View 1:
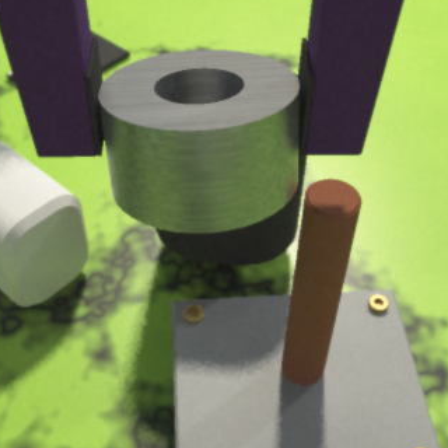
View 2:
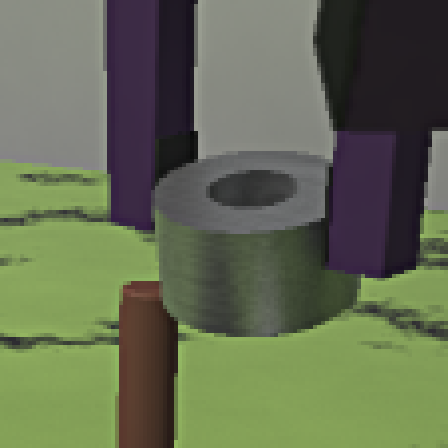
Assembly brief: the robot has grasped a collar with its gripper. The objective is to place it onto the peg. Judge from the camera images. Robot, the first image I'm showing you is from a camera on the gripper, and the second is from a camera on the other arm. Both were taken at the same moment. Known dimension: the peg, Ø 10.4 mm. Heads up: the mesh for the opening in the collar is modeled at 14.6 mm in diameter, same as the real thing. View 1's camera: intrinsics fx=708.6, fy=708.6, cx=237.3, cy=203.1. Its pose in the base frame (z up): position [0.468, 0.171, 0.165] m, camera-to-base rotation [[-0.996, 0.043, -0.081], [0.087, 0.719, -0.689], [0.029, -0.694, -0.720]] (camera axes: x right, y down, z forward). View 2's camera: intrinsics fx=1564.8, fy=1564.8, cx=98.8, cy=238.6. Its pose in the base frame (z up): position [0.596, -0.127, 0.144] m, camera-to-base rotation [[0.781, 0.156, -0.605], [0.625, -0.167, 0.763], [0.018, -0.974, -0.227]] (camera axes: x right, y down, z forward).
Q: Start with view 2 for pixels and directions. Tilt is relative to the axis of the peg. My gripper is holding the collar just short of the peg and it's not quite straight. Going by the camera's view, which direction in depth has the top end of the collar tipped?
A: Toward the camera

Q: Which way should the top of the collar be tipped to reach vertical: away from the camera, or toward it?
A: away

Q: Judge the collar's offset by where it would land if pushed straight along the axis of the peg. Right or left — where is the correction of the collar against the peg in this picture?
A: Left

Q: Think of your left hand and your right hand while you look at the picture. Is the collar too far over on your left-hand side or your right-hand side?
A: It's too far over on the right-hand side.

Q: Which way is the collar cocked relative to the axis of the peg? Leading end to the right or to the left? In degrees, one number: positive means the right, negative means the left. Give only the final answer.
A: +6

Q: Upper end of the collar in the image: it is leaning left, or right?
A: left

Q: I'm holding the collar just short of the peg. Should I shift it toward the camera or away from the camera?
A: I should shift it away from the camera.

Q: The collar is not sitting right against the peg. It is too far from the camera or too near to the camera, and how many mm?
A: Too near to the camera, by 14.0 mm.
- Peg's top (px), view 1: (333, 196)
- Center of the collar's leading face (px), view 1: (205, 181)
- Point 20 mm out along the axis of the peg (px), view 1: (349, 108)
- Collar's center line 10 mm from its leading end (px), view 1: (201, 130)
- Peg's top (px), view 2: (150, 287)
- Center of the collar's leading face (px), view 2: (260, 290)
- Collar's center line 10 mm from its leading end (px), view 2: (256, 234)
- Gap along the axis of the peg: 3.9 mm
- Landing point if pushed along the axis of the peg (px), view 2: (259, 313)
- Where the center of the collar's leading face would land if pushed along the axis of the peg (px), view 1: (205, 196)
